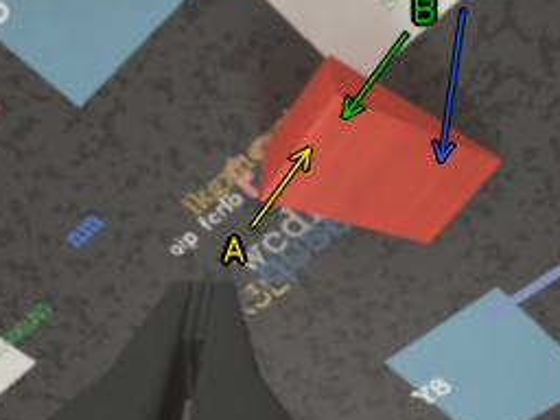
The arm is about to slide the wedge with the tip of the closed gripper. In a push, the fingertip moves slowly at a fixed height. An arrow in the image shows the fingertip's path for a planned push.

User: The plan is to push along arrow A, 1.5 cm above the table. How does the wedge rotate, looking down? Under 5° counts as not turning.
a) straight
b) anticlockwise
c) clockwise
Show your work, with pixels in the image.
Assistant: The push goes from [252, 225] to [308, 149].
In the image, it goes mostly up.
The center of mass is at [361, 154]. Projected to the push's height, it's at [362, 158].
The push's line passes left of the center of mass.
Pushing up, left of the center of mass, turns it clockwise.
Answer: c
